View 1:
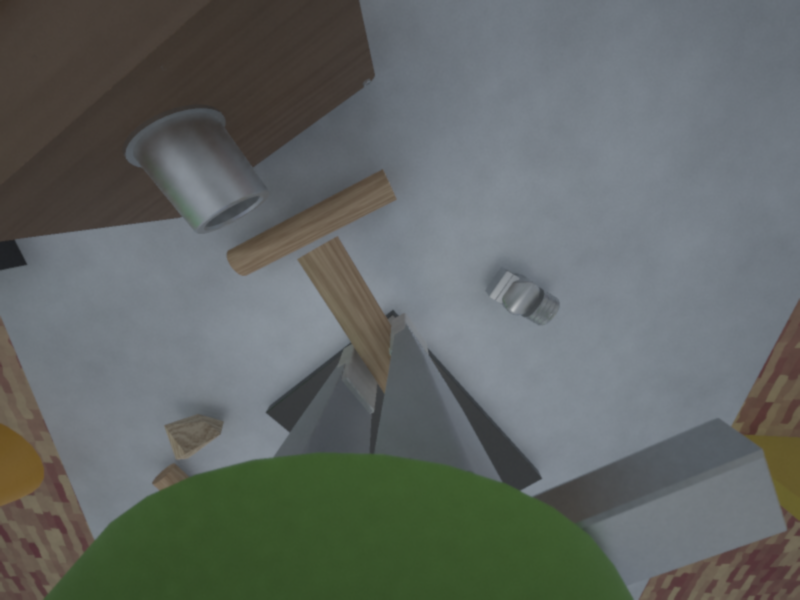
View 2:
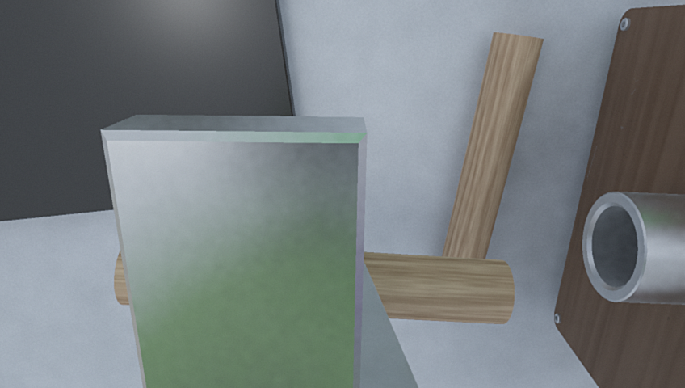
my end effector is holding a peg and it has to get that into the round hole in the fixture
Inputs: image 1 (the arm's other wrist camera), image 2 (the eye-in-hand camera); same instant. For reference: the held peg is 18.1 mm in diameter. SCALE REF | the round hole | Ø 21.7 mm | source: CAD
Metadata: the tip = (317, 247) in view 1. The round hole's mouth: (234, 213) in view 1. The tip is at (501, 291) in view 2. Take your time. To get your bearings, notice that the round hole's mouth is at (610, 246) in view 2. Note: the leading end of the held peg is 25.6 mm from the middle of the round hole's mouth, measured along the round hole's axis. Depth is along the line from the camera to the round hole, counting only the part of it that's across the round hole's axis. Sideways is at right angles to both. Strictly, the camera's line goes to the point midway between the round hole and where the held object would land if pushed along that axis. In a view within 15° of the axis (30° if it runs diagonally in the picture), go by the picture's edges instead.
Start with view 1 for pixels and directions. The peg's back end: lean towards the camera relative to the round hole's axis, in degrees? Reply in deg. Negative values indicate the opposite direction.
1
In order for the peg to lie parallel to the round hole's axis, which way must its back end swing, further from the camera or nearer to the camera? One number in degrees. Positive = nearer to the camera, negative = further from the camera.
-1
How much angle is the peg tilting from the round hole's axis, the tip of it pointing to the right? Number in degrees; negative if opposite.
3
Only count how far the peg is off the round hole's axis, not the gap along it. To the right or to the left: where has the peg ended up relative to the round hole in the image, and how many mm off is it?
To the right, 17 mm
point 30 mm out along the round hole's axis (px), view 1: (286, 281)
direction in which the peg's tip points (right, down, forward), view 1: [-0.48, -0.84, -0.26]
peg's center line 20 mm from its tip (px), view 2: (432, 287)
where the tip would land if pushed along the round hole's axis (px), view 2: (589, 295)
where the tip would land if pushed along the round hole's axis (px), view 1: (275, 187)
